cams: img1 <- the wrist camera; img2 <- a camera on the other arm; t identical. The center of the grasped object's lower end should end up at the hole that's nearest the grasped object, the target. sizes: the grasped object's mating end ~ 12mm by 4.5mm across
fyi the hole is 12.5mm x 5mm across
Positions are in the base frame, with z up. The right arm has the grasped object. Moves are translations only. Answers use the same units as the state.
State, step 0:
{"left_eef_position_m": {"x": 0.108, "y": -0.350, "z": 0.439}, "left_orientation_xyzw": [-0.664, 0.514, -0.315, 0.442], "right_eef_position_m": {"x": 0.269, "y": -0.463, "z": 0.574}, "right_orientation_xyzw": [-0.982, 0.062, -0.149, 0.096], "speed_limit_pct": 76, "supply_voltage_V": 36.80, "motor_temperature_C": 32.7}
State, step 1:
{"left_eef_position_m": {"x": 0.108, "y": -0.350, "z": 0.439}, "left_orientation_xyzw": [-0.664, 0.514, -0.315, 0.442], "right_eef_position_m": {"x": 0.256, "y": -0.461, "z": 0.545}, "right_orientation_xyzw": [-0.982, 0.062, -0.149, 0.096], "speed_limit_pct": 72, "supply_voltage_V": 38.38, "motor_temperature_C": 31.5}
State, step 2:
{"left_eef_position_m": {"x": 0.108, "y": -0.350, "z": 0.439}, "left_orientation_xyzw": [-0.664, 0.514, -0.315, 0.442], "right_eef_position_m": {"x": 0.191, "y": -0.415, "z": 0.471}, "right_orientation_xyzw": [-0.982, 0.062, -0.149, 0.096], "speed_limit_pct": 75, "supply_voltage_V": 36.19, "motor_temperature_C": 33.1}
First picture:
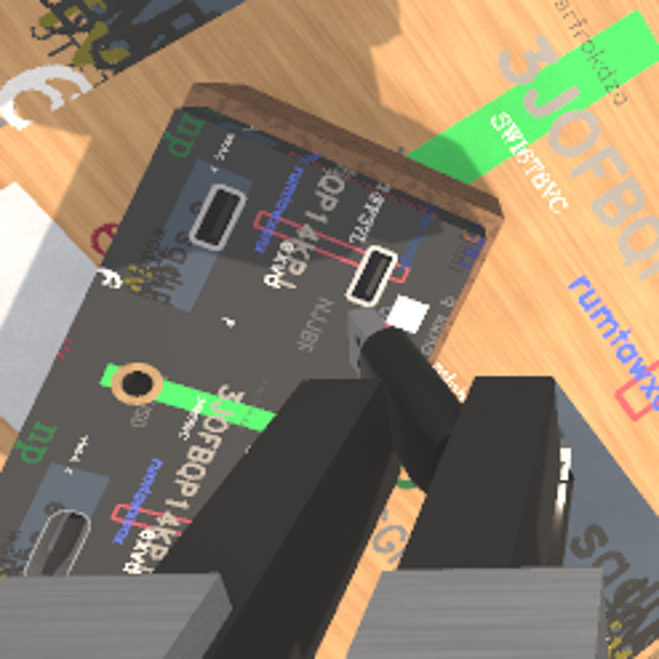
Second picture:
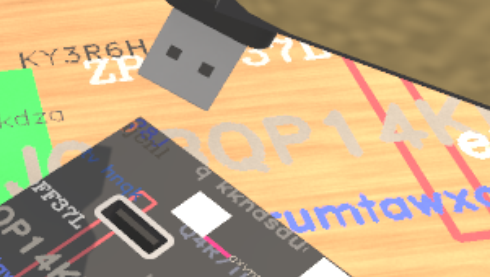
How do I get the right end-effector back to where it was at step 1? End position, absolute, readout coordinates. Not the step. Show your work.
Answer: Now at {"x": 0.191, "y": -0.415, "z": 0.471}
Move by {"x": 0.065, "y": -0.046, "z": 0.074}
x: 0.191 + 0.065 = 0.256
y: -0.415 - 0.046 = -0.461
z: 0.471 + 0.074 = 0.545
Final answer: {"x": 0.256, "y": -0.461, "z": 0.545}
